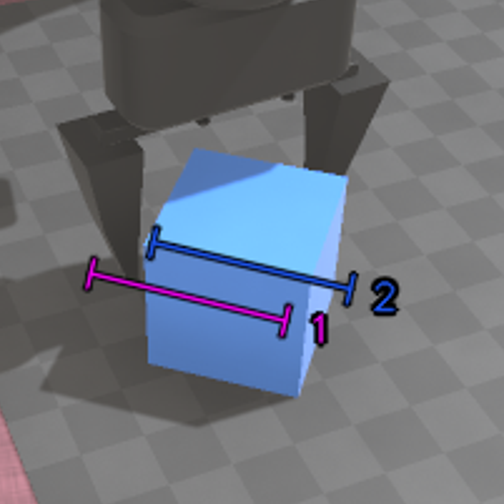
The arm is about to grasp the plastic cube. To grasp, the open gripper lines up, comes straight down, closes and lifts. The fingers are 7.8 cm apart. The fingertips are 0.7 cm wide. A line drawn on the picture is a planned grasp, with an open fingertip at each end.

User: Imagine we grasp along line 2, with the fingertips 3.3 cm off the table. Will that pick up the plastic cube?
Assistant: Yes.
